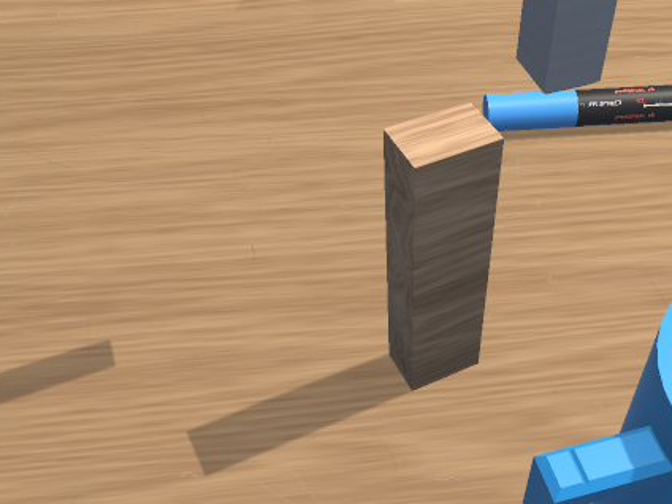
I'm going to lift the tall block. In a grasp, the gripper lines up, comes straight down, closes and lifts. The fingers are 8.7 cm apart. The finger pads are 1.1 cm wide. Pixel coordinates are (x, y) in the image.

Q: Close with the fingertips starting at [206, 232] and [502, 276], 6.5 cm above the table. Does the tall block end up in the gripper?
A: No.
